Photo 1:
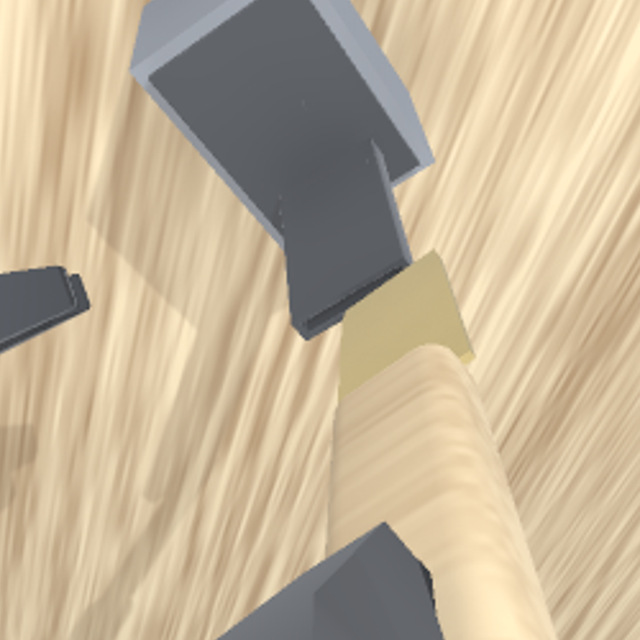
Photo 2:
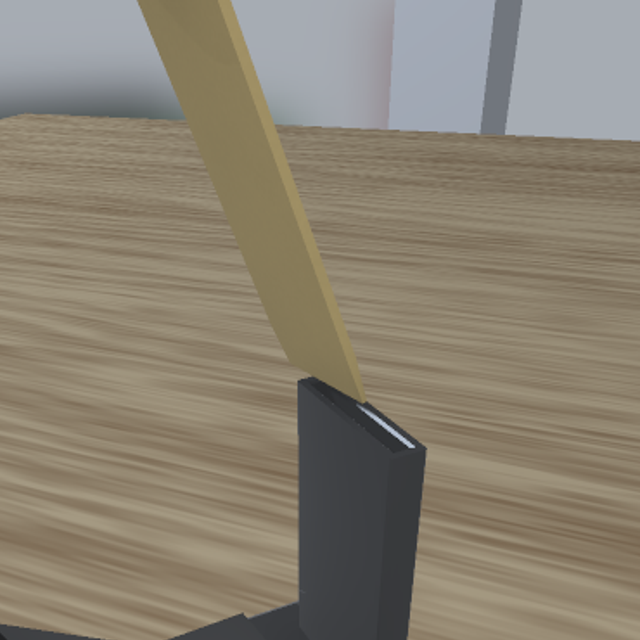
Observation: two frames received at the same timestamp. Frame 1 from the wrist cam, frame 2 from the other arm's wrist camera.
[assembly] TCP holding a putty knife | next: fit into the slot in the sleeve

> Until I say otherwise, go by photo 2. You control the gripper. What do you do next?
Swing the putty knife's tail end 19° to the right and 6° further from the camera, pivoting on its tip. Roll it 3° clockwise, as seen from its tail end. Shift the putty knife 5.3 mm to the right and 8.1 mm nearer to the camera. Then slide it straight in.
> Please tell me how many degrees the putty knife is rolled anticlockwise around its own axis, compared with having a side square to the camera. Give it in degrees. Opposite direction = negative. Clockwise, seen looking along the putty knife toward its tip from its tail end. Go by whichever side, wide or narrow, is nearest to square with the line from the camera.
22
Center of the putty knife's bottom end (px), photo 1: [390, 281]
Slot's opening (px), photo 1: [353, 300]
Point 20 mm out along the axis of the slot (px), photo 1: [364, 358]
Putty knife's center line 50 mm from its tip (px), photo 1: [400, 367]
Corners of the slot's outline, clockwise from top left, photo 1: [300, 324], [400, 266], [407, 275], [308, 333]
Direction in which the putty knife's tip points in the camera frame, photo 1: [0.00, -0.34, 0.94]
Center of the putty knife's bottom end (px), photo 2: [325, 381]
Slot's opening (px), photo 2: [357, 411]
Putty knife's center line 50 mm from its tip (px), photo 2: [207, 72]
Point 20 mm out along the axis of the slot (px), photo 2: [362, 290]
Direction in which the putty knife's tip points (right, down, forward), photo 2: [0.36, 0.73, 0.58]
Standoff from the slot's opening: 1.4 mm
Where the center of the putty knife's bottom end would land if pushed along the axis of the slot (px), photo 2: [325, 388]
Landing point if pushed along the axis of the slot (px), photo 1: [389, 277]
